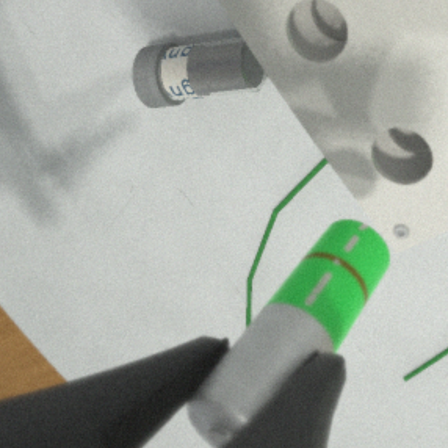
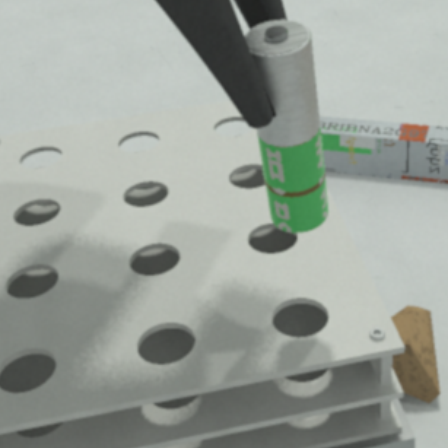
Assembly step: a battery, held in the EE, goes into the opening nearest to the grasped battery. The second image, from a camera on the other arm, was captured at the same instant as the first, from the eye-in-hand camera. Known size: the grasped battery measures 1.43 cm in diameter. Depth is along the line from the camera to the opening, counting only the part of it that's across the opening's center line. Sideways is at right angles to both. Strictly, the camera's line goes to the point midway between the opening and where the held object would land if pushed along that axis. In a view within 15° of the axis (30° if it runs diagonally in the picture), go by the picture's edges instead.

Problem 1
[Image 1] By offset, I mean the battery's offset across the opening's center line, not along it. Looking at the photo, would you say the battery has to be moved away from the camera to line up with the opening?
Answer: No

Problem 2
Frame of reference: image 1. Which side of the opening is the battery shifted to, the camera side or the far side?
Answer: The far side, 2 mm.

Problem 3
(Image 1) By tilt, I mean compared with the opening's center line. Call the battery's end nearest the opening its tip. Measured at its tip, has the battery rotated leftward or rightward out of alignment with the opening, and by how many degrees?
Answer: Rightward, 7°
